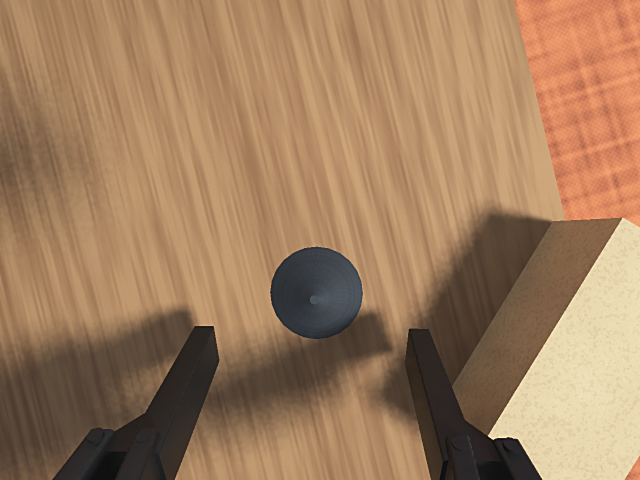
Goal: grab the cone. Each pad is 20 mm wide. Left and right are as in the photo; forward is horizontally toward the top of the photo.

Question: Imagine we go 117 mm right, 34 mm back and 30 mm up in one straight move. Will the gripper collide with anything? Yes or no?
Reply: Yes
